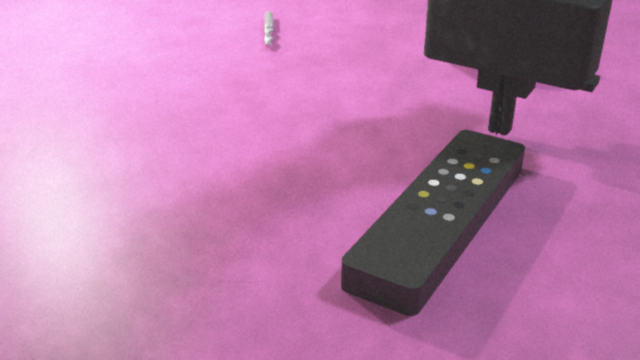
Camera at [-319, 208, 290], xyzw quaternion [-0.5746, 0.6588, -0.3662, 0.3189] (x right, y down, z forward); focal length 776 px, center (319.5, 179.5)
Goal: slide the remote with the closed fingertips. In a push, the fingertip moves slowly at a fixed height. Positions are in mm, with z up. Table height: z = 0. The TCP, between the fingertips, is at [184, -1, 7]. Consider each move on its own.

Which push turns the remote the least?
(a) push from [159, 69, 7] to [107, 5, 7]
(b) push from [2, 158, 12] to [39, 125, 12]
(b)

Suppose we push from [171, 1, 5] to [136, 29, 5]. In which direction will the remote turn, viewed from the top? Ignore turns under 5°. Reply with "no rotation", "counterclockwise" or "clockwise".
no rotation

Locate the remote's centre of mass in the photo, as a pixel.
[442, 209]
